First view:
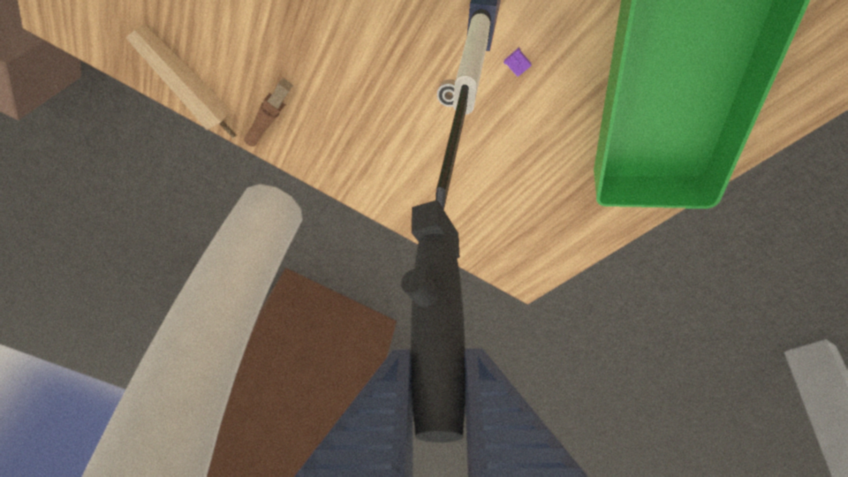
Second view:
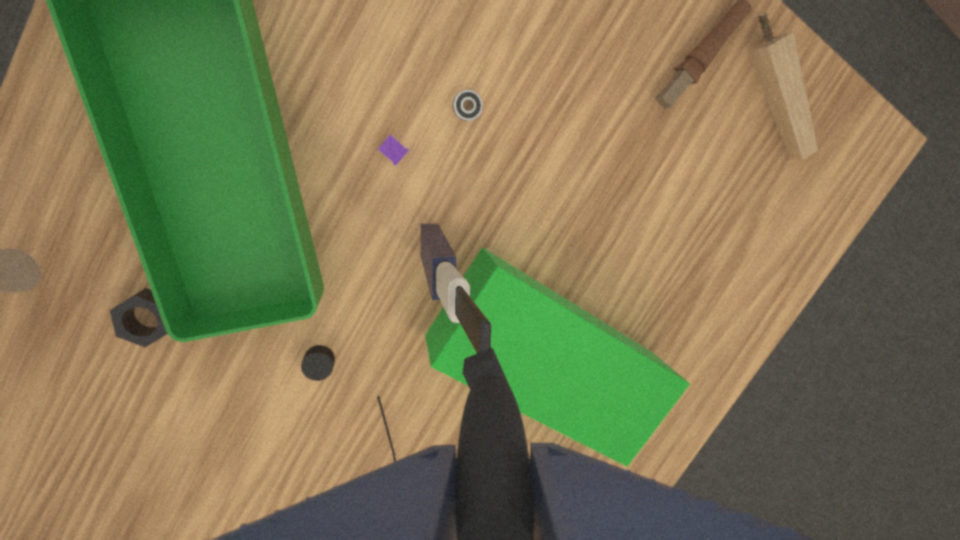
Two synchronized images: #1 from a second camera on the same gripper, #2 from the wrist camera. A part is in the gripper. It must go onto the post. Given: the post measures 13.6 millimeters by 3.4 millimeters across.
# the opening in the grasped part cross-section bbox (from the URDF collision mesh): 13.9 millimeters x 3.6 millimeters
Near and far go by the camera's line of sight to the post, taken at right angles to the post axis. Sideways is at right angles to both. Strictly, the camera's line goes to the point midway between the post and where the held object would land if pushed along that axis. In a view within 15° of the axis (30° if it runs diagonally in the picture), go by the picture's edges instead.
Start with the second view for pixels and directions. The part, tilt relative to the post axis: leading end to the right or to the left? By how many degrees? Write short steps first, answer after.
Leading end at x=491, y=382
50 mm back along its center line: x=493, y=486
If it were straight, that would be at x=545, y=483
The difference has a component of 46.2 px to the left
At about 5.5 px/mm, that's 46.2 / 5.5 = 8.4 mm
Its tail end leans asin(8.4 / 50) = 10° that way, so its leading end points to the right
Final answer: 10 degrees right
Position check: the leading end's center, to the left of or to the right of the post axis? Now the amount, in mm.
4.6 mm left
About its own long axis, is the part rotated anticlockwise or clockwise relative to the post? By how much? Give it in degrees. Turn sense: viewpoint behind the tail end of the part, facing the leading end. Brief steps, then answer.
Across its leading end, its midline runs from x=476, y=388 to x=505, y=376
Matched to the post, that would run from x=475, y=382 to x=507, y=383
So it's rolled about 24° anticlockwise
Final answer: 24 degrees anticlockwise
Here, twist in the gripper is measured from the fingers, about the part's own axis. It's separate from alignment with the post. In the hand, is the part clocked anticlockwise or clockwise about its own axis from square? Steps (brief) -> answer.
Across its leading end, its midline runs from x=476, y=388 to x=505, y=376
Square in the fingers, that would run from x=475, y=383 to x=507, y=382
So it's rolled about 22° anticlockwise
Final answer: Anticlockwise
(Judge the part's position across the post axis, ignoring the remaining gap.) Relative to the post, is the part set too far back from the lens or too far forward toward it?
Too far back from the lens, 5.8 mm.
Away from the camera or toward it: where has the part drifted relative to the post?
Away from it
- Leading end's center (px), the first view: x=436, y=220
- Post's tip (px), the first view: x=439, y=202
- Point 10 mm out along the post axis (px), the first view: x=434, y=224
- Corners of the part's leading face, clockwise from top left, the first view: x=410, y=206, x=437, y=198, x=459, y=233, x=434, y=239
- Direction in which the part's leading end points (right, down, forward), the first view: [0.00, -0.82, 0.57]
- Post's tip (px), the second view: x=486, y=342
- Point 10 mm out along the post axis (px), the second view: x=492, y=353
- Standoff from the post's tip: 14.0 mm
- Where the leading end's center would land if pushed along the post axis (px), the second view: x=482, y=365
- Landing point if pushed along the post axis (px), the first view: x=443, y=188
